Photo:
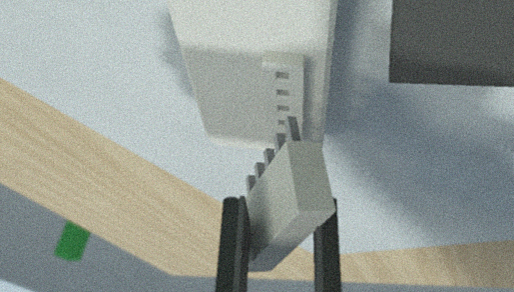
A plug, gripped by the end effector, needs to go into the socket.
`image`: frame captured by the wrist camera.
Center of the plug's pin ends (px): (268, 150)
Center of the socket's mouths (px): (283, 109)
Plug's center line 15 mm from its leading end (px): (276, 201)
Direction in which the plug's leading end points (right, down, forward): [-0.16, -0.80, 0.58]
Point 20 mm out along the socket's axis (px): (272, 172)
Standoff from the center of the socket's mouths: 13.7 mm
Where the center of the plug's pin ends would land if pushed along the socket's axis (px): (276, 108)

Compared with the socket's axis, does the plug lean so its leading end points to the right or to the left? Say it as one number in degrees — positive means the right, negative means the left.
-17

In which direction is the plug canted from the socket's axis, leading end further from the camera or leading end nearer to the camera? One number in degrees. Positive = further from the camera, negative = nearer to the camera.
2

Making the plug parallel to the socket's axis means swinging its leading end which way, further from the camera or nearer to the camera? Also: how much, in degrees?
Nearer, 2°

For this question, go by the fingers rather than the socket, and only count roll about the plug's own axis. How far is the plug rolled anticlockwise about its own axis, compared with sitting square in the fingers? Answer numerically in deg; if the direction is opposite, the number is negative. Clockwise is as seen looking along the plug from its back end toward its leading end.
-23

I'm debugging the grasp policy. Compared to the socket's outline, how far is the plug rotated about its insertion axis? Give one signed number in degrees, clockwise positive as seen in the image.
23°
